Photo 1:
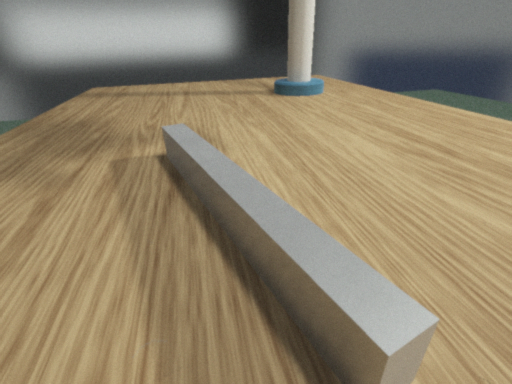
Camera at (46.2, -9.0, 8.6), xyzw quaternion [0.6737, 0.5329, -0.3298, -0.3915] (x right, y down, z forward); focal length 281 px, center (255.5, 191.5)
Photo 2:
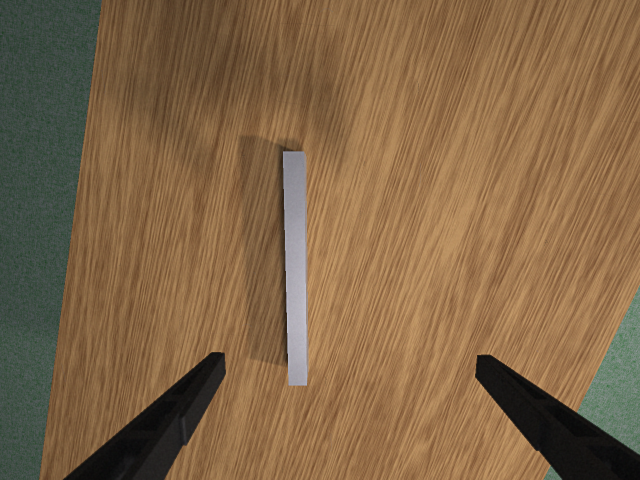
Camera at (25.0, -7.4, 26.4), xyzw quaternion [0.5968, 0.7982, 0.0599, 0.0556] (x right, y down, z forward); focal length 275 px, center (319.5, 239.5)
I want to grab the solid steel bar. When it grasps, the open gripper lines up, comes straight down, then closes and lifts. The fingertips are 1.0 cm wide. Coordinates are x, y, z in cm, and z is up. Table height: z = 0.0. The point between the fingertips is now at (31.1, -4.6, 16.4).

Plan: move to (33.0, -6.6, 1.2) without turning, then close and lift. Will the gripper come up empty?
No

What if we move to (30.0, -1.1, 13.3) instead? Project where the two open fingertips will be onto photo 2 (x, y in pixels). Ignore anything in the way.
(318, 326) and (515, 327)

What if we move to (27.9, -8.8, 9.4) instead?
(211, 234) and (369, 234)

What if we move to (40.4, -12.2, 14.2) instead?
(59, 453) and (247, 456)
